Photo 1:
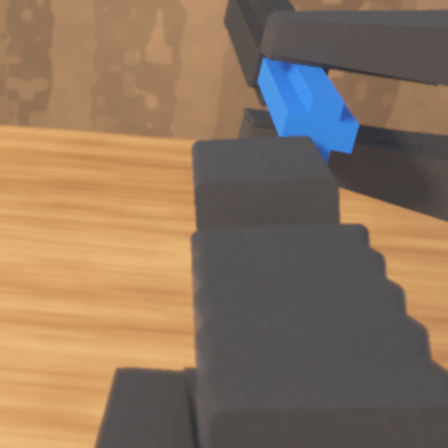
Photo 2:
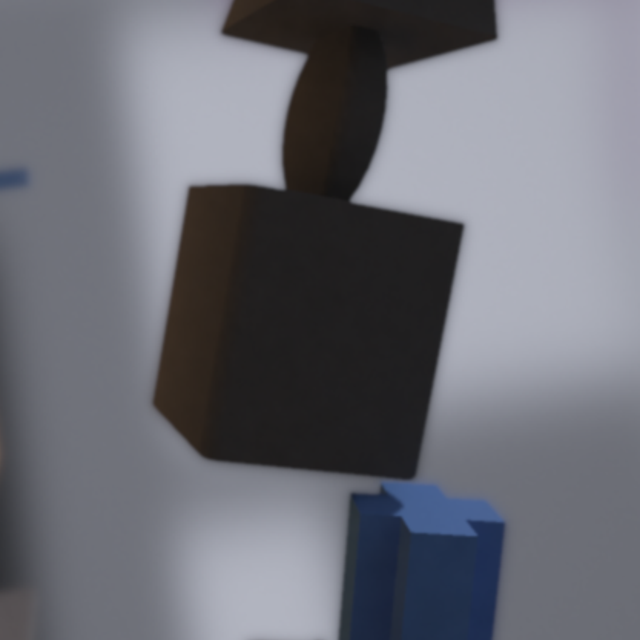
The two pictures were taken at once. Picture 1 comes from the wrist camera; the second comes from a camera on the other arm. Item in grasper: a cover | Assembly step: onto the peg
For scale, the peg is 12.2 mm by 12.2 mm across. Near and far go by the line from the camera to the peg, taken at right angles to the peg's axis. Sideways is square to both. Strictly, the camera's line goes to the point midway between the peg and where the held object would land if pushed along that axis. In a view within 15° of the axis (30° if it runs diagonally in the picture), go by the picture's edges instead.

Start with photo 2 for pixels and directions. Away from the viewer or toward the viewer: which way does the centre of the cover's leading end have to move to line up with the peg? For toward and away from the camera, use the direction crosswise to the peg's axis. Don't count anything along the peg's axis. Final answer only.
toward
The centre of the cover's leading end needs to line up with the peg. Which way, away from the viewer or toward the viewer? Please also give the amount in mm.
toward, 6 mm
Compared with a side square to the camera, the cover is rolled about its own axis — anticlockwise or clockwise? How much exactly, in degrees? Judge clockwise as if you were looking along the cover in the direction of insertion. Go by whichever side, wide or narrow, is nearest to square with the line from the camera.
anticlockwise, 23°
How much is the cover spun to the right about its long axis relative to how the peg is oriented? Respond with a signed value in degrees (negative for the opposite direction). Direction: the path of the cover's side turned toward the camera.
15
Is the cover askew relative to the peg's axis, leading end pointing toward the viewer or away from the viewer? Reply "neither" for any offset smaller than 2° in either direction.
toward
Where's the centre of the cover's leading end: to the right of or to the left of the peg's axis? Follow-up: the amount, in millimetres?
left, 14 mm
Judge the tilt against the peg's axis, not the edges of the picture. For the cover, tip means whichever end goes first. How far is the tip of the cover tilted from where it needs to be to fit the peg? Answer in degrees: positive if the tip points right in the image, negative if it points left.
-6°
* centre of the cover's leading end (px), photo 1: (254, 195)
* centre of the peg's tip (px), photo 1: (319, 132)
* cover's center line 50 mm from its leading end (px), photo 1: (293, 342)
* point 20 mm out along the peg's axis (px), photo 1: (346, 183)
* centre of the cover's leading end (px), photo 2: (273, 440)
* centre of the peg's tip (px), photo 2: (425, 506)
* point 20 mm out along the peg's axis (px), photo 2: (447, 277)
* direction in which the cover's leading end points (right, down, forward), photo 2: [-0.16, 0.98, 0.08]
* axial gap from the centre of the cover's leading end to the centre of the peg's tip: 3 mm
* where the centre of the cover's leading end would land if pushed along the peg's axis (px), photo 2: (271, 465)
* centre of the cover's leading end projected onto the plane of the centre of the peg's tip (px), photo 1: (252, 189)
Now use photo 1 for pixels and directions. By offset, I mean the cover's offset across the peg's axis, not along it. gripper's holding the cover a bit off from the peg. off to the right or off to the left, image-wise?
to the left
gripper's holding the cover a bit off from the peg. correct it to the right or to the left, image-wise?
to the right
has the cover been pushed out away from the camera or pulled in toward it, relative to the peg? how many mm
pushed out away from the camera, 6 mm
